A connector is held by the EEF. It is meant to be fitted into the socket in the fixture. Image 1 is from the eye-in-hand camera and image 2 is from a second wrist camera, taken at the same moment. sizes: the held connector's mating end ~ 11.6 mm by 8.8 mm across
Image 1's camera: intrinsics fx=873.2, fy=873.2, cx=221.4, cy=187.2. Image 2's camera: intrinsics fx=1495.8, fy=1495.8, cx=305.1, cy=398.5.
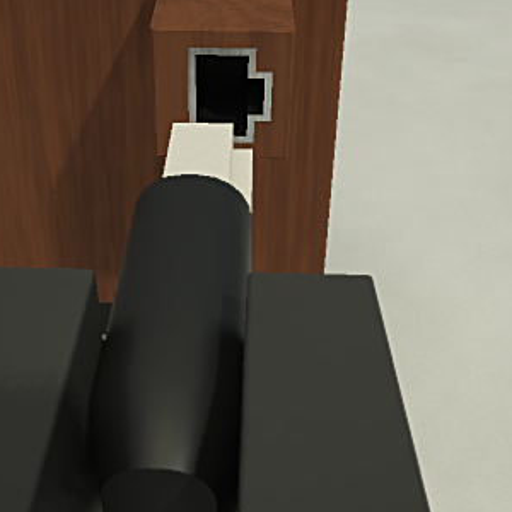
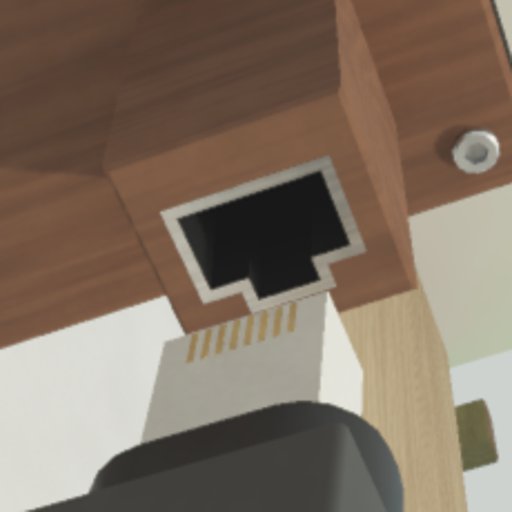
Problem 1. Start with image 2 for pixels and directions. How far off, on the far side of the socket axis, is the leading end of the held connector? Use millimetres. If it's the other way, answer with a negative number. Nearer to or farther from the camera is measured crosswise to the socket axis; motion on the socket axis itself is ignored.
-2

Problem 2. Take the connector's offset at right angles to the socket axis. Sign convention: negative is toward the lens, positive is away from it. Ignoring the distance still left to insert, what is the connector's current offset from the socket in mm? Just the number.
-2

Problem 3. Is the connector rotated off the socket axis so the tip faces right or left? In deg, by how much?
right, 3.4°

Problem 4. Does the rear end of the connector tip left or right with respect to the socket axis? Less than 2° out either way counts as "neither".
left

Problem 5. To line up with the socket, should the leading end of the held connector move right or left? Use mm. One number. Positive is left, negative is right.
0

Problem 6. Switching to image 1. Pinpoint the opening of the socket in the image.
[221, 96]

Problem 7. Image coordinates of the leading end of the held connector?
[204, 165]

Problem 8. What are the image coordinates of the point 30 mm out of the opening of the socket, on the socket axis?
[215, 220]

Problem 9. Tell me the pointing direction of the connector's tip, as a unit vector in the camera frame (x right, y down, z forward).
[0.05, -0.57, 0.82]

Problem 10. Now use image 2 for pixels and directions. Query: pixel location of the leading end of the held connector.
[264, 354]

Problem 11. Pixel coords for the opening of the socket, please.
[264, 231]

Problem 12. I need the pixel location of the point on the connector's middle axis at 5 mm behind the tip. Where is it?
[258, 397]

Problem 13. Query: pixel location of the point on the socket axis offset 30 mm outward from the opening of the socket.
[257, 466]

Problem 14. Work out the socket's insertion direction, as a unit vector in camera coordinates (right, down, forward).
[-0.01, -0.58, 0.82]

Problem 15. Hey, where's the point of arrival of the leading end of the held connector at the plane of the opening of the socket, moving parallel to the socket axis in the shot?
[267, 211]

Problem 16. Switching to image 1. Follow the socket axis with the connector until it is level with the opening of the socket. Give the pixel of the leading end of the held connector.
[210, 90]
